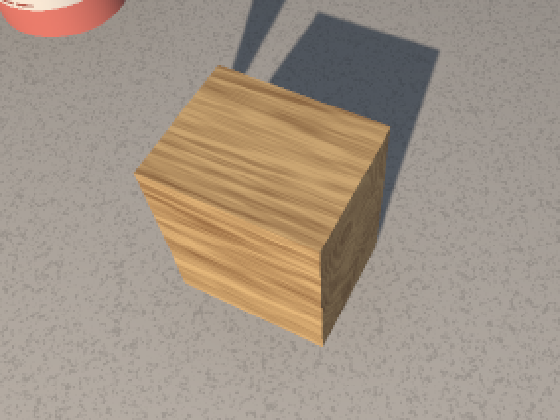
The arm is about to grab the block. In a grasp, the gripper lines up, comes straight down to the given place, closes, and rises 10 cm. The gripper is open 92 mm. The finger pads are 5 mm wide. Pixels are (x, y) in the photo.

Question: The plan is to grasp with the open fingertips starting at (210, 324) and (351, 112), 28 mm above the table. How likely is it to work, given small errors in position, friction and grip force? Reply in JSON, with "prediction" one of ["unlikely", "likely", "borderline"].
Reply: {"prediction": "likely"}
